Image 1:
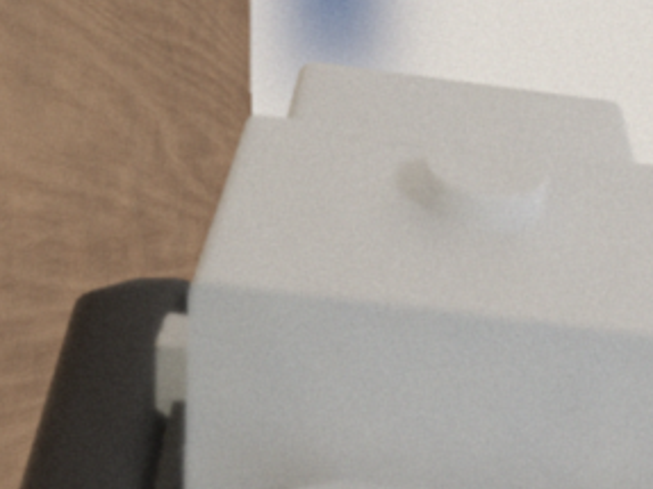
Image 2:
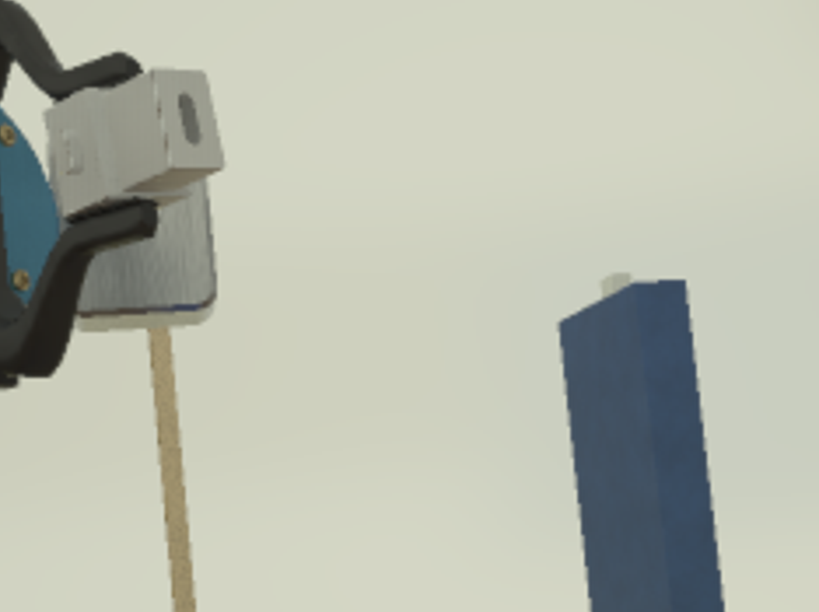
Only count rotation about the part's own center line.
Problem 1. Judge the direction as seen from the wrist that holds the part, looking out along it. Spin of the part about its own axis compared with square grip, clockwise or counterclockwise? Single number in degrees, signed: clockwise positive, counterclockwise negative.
7
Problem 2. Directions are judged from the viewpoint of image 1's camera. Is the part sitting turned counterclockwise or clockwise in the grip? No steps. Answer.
Clockwise
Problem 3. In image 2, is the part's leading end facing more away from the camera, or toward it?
Toward
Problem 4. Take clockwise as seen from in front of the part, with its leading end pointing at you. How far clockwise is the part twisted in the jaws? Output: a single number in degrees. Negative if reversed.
-7
